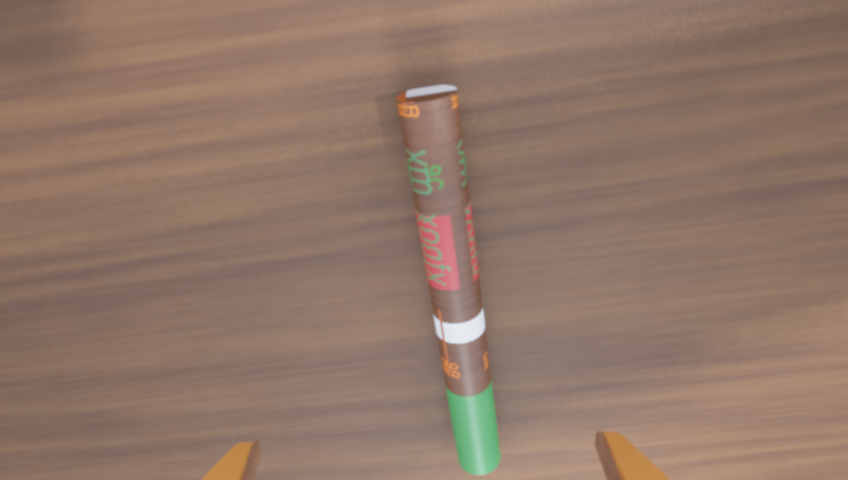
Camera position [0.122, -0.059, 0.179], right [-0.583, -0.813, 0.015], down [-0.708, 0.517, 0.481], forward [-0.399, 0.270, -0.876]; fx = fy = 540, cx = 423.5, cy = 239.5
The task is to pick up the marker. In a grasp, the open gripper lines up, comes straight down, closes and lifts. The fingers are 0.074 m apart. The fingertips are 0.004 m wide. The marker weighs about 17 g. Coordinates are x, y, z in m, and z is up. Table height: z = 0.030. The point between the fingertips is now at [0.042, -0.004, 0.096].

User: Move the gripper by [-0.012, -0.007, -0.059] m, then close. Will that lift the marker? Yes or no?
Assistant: Yes

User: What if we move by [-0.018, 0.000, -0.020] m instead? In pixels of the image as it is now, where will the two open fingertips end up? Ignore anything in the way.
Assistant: [326, 424] and [603, 416]

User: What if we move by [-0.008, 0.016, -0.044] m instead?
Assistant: [276, 365] and [516, 358]

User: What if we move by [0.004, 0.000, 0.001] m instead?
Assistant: [247, 439] and [587, 429]

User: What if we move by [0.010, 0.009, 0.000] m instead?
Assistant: [199, 439] and [536, 430]
